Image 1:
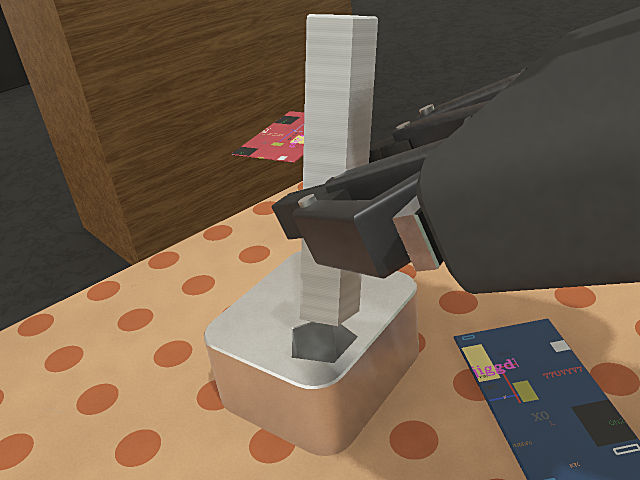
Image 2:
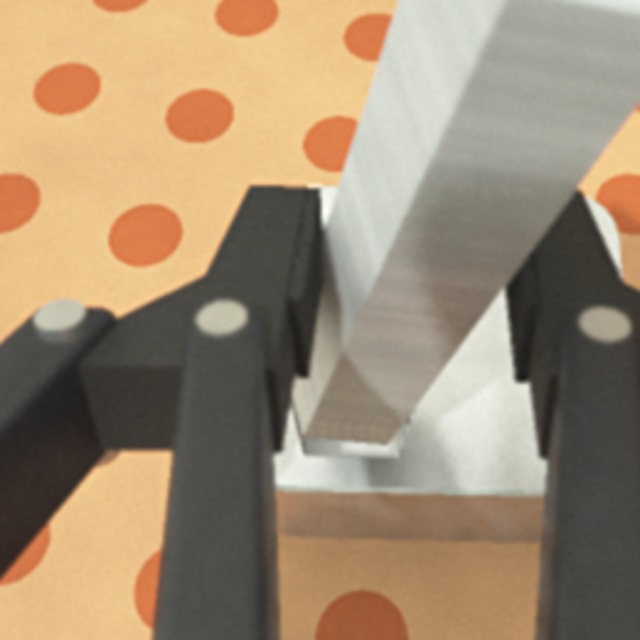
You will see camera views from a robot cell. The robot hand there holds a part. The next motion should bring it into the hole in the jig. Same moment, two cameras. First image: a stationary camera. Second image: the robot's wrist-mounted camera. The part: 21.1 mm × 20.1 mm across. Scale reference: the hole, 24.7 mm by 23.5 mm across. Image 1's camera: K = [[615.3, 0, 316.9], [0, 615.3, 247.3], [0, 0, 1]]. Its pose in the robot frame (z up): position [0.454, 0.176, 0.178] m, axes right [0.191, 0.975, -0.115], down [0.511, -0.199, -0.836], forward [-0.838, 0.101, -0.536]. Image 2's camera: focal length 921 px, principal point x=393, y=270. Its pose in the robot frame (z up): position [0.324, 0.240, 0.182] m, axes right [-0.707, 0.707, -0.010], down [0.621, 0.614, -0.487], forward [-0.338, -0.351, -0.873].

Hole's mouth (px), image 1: x=321, y=339
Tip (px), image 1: x=326, y=311
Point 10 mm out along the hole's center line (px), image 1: x=318, y=317
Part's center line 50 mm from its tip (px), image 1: x=332, y=167
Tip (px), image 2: x=347, y=387
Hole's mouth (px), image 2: x=353, y=395
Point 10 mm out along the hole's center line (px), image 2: x=350, y=372
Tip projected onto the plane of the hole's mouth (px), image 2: x=352, y=418
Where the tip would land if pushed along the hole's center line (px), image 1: x=330, y=343

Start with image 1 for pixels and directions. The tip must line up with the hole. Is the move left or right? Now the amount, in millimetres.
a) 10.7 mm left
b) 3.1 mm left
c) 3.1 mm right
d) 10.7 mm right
b

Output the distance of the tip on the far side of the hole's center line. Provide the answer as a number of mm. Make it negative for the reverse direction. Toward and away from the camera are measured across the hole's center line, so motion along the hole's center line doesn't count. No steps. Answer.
-2.7

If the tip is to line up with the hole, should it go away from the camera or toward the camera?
Away

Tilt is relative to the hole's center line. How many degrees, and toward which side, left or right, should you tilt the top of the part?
9 degrees, left

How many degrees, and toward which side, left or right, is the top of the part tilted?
9 degrees, right

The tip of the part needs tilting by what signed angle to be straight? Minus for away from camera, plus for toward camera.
-10°

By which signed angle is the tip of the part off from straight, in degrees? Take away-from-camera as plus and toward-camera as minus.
-10°
